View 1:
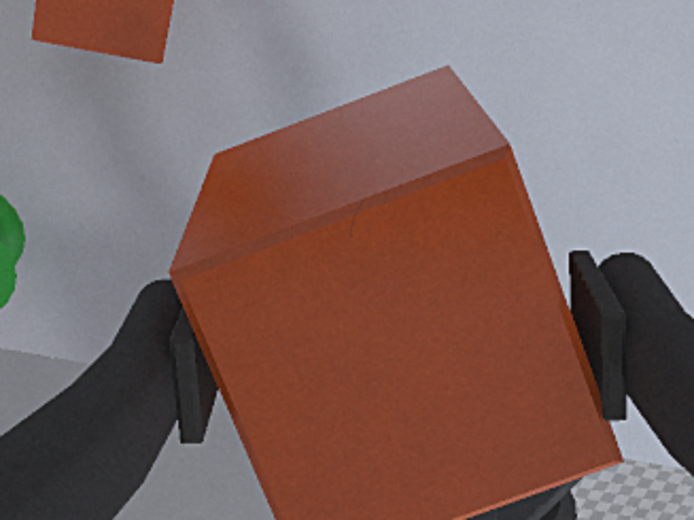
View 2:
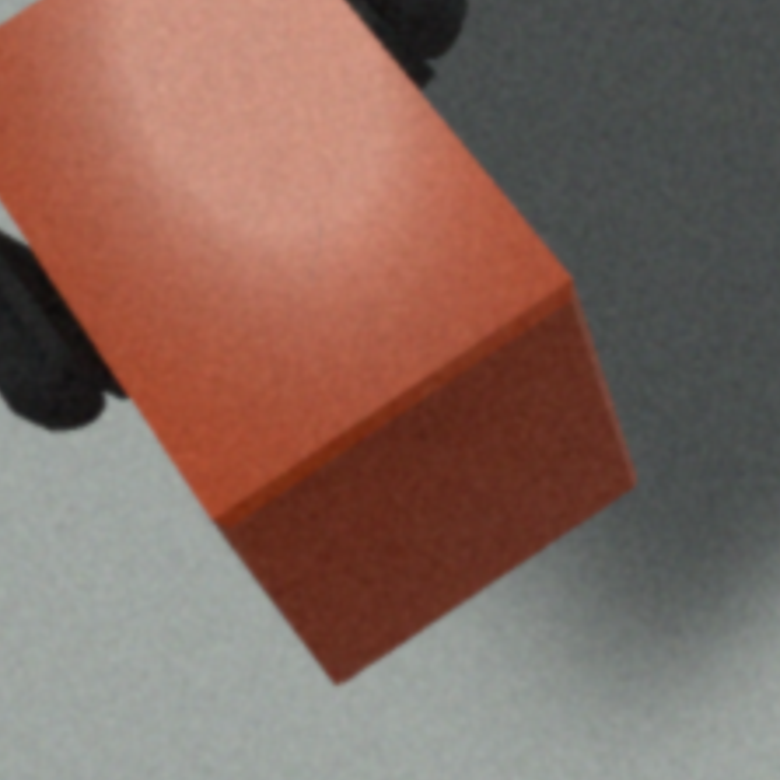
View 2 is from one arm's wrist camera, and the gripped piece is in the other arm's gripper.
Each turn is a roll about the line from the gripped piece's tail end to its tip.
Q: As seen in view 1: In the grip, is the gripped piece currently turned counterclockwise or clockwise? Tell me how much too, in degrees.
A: counterclockwise, 17.1 deg
